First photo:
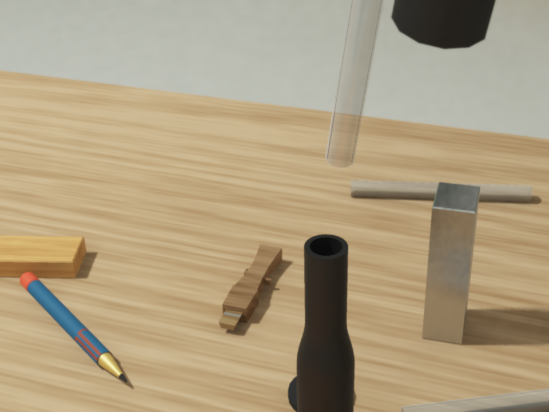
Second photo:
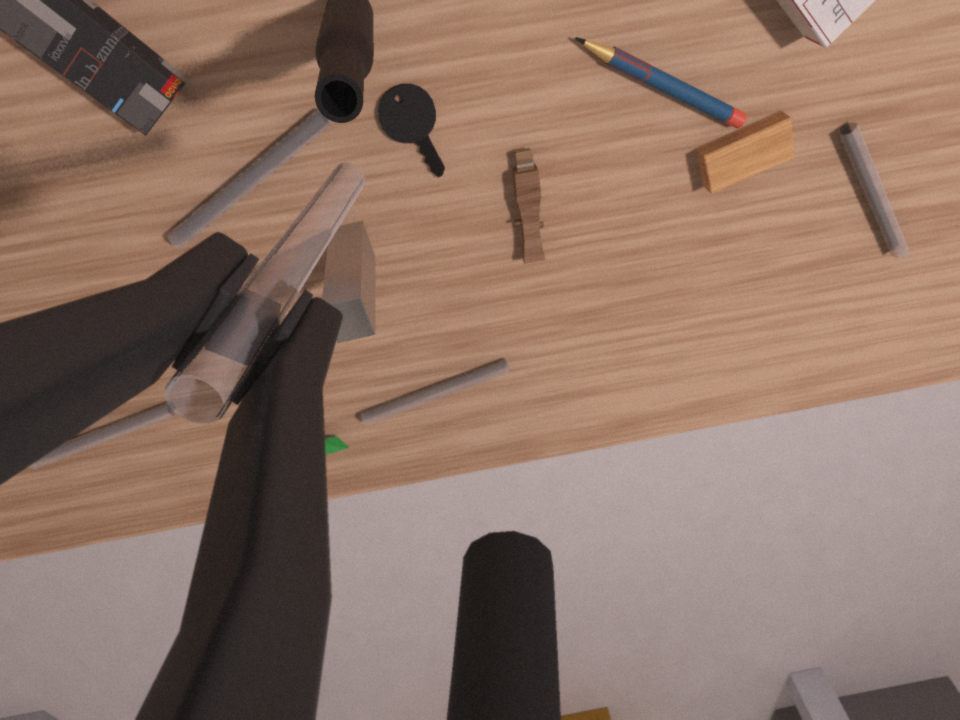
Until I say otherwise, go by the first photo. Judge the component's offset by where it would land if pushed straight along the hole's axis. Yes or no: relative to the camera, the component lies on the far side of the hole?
Yes
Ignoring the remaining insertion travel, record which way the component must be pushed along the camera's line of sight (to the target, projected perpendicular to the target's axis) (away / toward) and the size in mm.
Toward, 13.7 mm
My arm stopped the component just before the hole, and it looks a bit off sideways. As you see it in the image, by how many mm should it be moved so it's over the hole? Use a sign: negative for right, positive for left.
+4.1 mm
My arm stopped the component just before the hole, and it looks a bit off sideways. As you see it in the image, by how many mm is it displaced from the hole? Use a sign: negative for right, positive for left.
-4.1 mm
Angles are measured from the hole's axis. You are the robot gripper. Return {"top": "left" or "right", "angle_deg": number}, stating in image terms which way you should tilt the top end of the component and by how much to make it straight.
{"top": "left", "angle_deg": 7}
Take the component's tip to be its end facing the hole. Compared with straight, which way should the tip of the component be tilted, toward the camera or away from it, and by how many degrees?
Toward the camera, 10°
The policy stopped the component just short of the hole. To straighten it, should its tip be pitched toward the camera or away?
Its tip should be pitched toward the camera.
